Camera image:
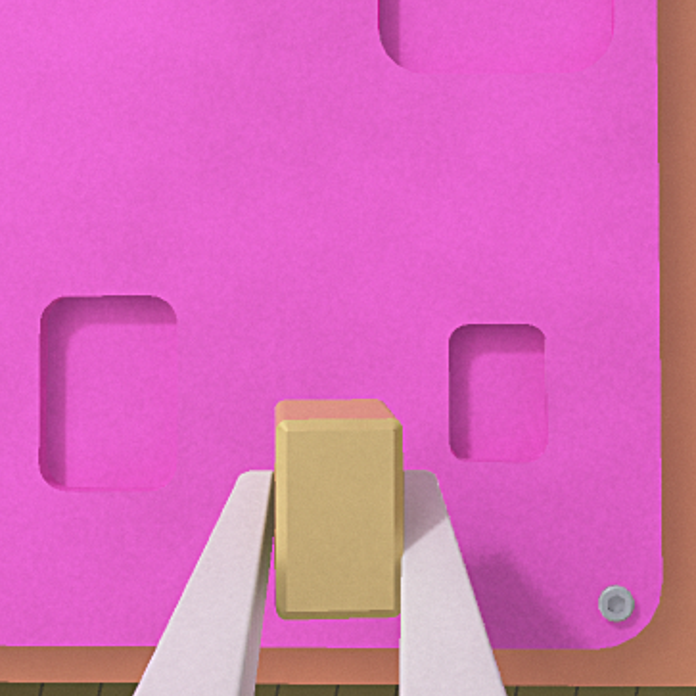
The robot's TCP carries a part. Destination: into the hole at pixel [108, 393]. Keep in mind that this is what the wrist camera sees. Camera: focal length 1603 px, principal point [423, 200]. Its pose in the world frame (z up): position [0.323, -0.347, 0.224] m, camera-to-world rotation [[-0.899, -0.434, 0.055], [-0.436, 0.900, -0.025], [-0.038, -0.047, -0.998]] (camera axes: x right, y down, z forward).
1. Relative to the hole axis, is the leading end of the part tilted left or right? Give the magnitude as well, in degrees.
Left, 7.8°
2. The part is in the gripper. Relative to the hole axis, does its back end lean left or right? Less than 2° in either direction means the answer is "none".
Right
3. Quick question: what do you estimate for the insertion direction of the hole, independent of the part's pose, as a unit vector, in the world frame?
[0.00, 0.00, -1.00]
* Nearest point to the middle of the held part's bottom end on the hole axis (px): [67, 405]
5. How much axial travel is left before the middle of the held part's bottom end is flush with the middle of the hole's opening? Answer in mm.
Hard to tell when looking along the axis: roughly 6 to 27 mm. A look from the side would help.
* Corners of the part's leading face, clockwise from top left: [283, 408], [376, 407], [377, 563], [283, 565]
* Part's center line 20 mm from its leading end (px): [338, 515]
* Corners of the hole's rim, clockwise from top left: [40, 295], [177, 295], [176, 491], [38, 491]
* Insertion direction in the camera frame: [0.04, 0.05, 1.00]
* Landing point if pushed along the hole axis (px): [345, 465]
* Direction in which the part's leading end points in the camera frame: [-0.10, 0.04, 0.99]
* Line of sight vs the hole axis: 13.9°
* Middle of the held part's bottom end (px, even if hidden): [330, 485]
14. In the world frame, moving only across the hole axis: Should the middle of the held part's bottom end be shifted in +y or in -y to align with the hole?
+y
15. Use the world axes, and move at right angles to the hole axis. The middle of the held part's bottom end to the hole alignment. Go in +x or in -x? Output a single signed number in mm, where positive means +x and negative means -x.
29.6
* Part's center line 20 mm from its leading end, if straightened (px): [310, 513]
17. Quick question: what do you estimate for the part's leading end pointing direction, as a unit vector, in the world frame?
[0.13, 0.05, -0.99]
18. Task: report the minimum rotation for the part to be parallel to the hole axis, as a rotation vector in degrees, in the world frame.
[-3, 7, 0]
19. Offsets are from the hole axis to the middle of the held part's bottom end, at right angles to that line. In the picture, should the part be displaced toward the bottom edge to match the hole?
No
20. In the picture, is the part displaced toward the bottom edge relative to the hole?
Yes
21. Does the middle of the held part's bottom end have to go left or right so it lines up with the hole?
Left
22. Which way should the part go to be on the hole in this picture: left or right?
left
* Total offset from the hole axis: 30.0 mm
